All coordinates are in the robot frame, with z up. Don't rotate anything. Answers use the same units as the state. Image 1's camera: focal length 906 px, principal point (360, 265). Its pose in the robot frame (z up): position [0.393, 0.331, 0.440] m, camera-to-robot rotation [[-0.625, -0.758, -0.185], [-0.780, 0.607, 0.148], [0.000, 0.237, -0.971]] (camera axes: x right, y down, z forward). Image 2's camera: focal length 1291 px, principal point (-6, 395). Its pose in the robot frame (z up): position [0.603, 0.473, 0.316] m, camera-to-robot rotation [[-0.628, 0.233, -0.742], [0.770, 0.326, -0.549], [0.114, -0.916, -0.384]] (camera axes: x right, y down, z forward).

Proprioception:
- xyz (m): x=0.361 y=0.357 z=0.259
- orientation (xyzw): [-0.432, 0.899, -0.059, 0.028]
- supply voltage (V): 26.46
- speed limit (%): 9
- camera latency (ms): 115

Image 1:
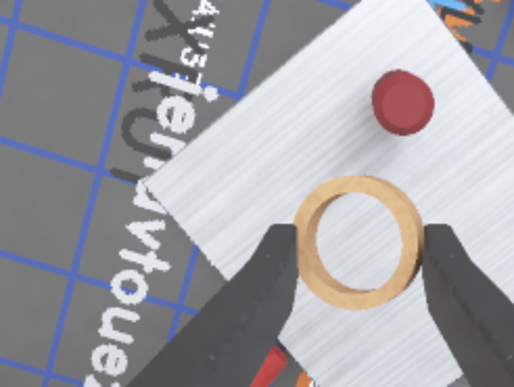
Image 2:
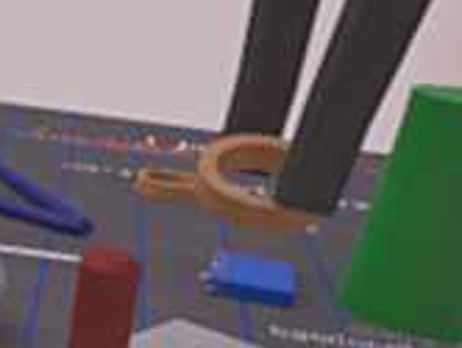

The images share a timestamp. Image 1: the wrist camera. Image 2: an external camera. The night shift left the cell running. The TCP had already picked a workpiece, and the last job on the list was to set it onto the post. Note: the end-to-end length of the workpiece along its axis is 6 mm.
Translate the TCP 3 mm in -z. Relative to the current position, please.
x=0.000 y=0.000 z=-0.003
